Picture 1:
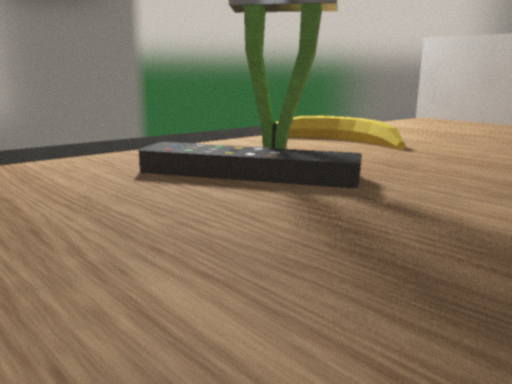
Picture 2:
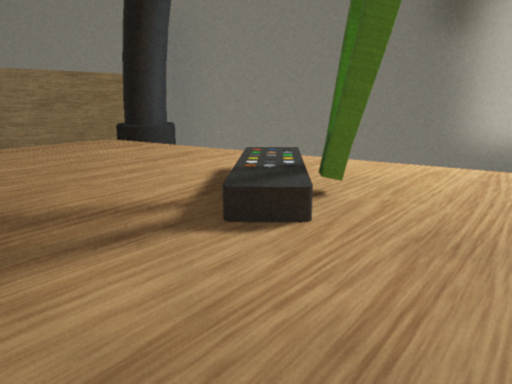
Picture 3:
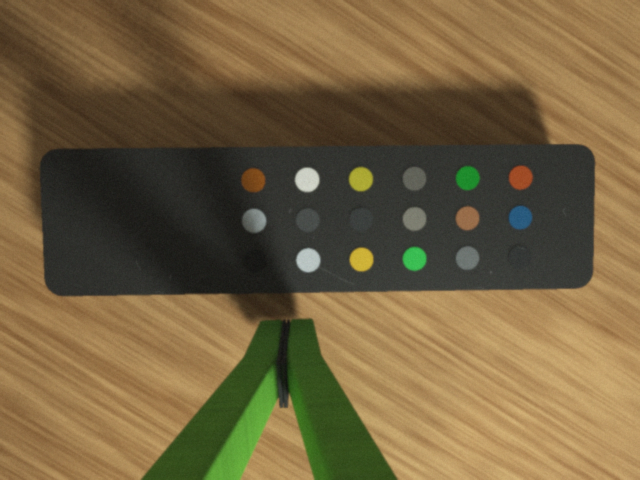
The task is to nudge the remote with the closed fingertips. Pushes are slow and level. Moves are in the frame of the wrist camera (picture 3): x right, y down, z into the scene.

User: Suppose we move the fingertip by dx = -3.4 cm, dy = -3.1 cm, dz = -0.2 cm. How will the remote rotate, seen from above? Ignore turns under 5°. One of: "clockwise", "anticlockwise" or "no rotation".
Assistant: clockwise
